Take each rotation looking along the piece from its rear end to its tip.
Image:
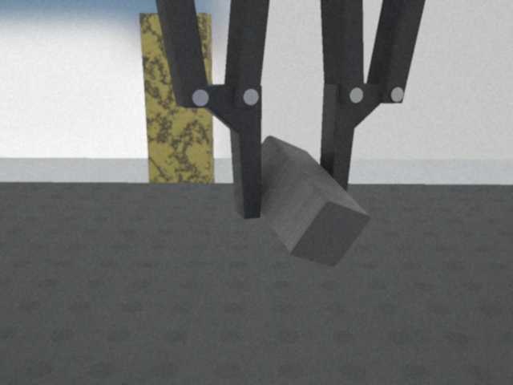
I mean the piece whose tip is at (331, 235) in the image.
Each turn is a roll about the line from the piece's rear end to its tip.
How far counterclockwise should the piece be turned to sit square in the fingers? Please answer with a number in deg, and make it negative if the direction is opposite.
-26

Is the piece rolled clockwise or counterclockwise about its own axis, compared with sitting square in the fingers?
Counterclockwise

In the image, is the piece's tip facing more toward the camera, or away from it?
Toward
